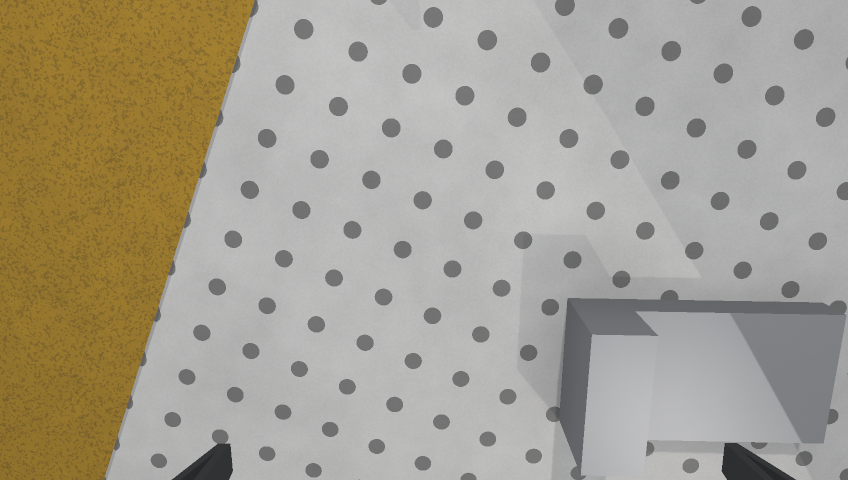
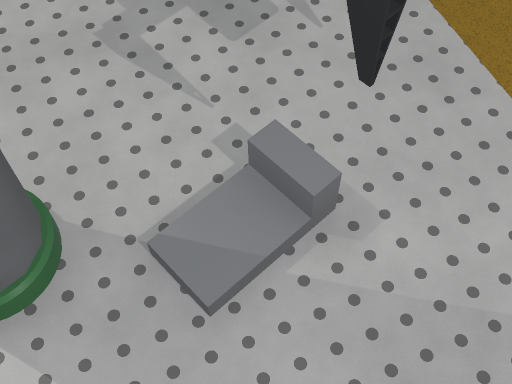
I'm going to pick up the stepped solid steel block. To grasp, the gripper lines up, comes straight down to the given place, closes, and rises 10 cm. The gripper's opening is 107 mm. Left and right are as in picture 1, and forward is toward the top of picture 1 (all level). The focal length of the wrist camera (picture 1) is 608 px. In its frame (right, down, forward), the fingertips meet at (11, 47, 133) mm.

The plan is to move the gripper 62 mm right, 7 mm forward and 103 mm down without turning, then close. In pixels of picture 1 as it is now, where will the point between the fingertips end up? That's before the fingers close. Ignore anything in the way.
(622, 285)

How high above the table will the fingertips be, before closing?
29 mm

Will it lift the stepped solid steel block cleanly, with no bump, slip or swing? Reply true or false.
false

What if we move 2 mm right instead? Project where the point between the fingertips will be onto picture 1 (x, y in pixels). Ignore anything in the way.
(485, 456)

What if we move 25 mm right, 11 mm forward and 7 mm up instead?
(601, 428)

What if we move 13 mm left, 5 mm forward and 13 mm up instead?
(414, 470)
